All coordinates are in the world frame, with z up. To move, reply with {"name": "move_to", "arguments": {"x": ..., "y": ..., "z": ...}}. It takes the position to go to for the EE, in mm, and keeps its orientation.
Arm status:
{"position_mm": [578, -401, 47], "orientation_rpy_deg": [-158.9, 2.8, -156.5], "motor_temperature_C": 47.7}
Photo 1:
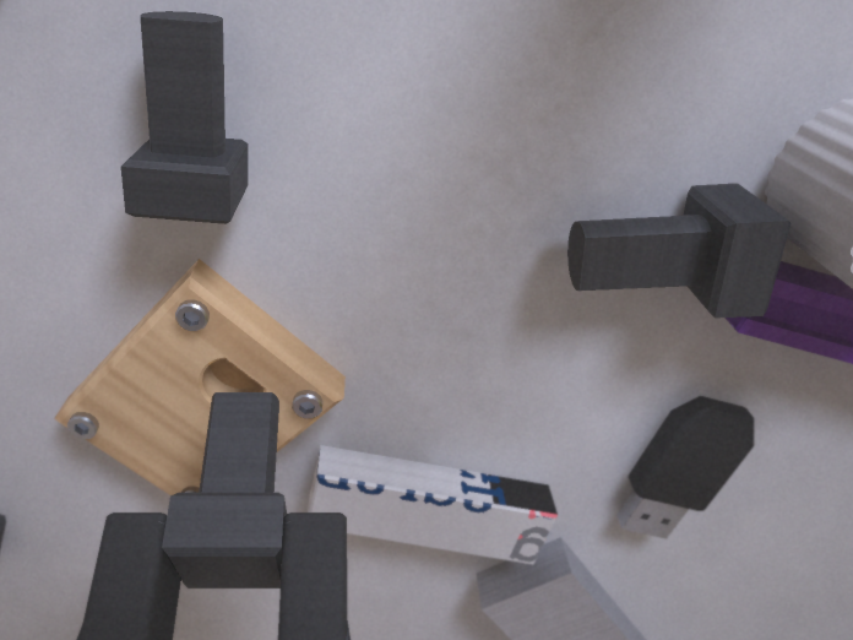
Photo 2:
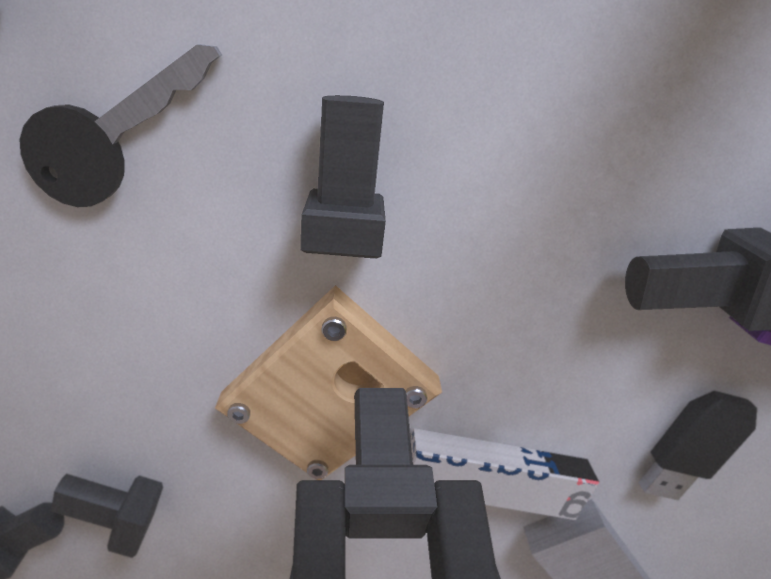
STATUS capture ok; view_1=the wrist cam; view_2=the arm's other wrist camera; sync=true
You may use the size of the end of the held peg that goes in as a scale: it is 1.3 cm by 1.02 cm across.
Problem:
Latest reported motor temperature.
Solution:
47.7 C
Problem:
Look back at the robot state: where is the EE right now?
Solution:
[578, -401, 47]
